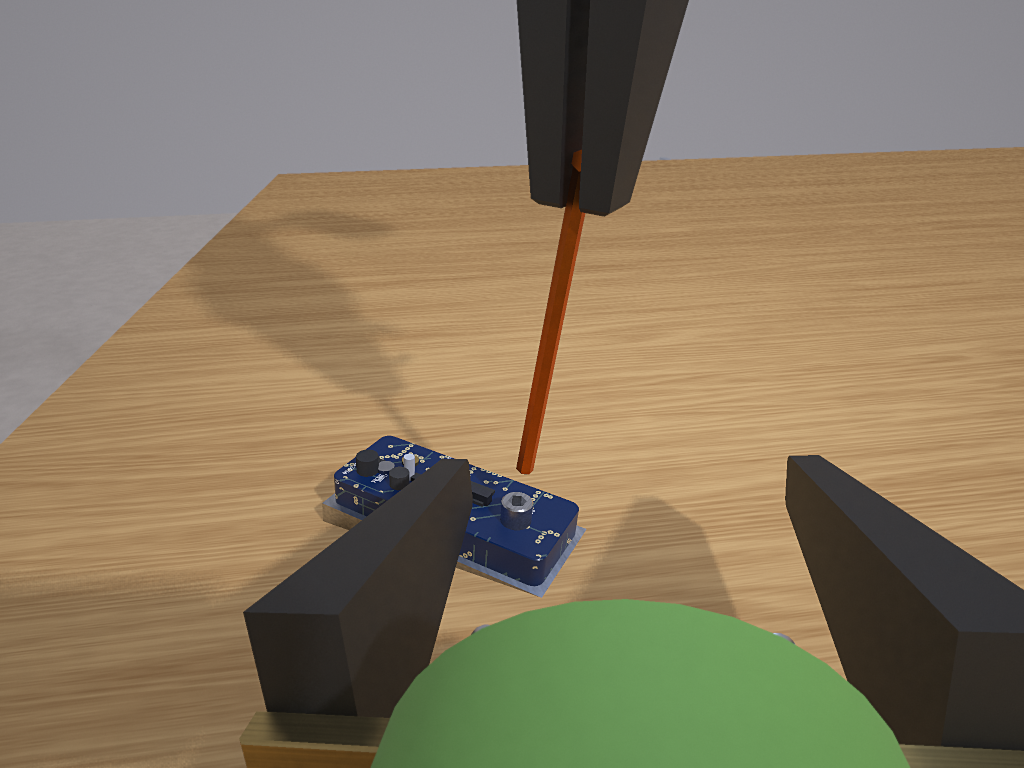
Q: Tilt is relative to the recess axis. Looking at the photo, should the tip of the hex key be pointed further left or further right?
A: It should be pointed further right.

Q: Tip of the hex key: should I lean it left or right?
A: Right.

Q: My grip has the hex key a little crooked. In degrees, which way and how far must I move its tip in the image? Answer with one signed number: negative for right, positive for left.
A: -5°

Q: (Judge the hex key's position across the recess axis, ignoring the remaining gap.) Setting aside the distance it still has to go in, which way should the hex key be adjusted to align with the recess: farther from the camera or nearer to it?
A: Nearer

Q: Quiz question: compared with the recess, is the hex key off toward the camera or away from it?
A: Away from it

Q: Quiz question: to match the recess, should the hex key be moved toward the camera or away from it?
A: Toward it

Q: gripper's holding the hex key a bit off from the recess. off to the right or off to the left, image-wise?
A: to the right
